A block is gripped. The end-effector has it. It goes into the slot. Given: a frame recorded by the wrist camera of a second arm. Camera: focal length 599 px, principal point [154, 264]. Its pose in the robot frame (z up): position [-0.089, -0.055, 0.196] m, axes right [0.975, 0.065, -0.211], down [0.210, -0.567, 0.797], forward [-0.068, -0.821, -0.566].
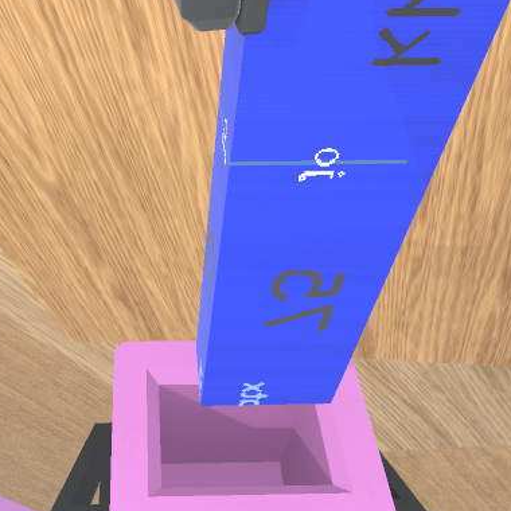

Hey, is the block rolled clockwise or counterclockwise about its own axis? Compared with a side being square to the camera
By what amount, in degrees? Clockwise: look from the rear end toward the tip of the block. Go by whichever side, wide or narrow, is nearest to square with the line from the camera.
counterclockwise, 20°

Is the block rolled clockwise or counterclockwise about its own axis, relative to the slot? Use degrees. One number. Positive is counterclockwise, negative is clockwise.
0

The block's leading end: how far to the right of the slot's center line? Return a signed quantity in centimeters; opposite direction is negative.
0.07

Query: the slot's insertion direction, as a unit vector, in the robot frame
[0.08, -0.99, 0.11]

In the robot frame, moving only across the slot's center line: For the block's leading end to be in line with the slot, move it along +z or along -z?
+z

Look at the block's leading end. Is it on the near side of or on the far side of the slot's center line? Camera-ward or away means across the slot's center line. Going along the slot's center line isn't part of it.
far side

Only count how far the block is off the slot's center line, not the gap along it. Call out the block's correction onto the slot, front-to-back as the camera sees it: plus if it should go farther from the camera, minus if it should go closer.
-2.1 mm

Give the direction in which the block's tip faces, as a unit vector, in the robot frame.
[0.09, -0.99, 0.11]

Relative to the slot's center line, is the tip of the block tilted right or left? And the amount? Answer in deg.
0°

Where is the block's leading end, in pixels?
[260, 374]

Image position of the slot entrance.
[242, 426]

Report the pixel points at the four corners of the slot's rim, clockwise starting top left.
[158, 378], [312, 376], [336, 479], [161, 482]

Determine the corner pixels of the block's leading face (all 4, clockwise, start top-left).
[195, 347], [316, 345], [330, 403], [200, 406]

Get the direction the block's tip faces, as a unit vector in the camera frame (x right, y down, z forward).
[0.00, 0.67, 0.74]

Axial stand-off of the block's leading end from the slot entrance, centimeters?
1.11 cm

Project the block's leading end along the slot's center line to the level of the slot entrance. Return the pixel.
[250, 415]

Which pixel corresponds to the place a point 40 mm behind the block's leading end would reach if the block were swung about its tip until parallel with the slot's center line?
[329, 114]
